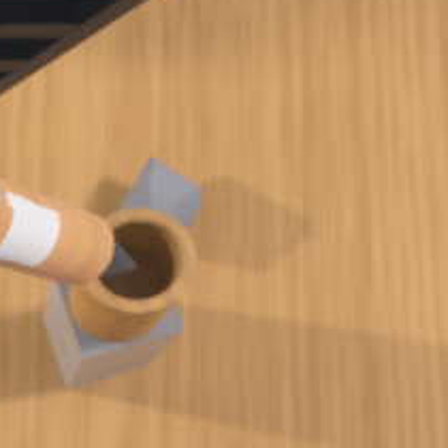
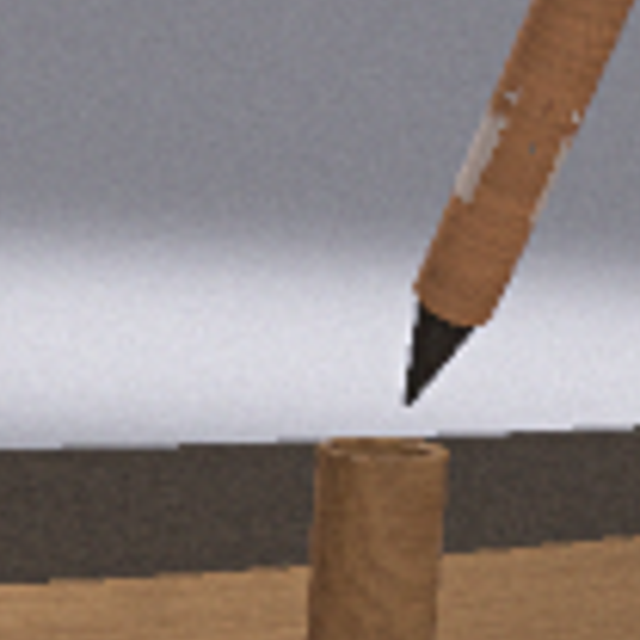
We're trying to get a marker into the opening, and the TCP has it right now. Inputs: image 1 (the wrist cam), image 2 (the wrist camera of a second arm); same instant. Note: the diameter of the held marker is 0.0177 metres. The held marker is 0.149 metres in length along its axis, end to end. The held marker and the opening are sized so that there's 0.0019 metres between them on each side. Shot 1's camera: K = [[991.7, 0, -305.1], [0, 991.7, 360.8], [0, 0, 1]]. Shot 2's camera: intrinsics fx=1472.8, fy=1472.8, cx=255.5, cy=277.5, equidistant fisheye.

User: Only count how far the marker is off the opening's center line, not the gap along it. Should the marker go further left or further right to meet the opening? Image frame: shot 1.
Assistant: right
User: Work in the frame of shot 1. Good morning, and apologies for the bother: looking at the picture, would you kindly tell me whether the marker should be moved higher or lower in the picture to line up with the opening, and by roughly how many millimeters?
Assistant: Higher, by 3.9 mm
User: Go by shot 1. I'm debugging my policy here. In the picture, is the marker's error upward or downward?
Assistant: Downward
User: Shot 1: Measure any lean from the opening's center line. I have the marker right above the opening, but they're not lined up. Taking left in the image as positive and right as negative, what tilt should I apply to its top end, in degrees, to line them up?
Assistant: -31.5°
